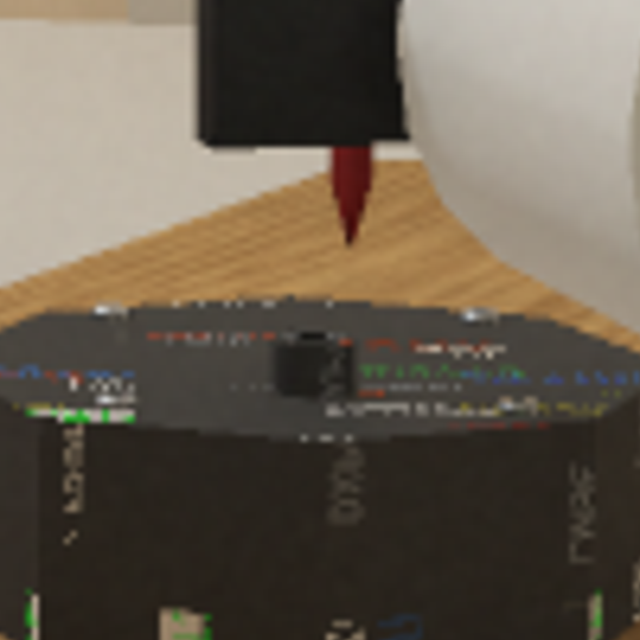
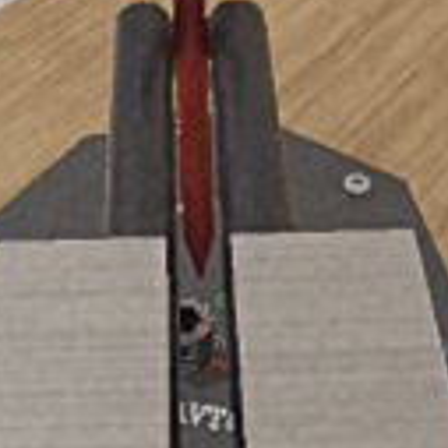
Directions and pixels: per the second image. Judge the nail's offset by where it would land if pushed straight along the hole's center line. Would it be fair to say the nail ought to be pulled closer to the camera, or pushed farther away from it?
pushed

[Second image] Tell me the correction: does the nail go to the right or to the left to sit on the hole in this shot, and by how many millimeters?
To the left, 2.7 millimeters

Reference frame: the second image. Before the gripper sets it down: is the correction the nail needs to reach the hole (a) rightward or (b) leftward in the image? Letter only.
b
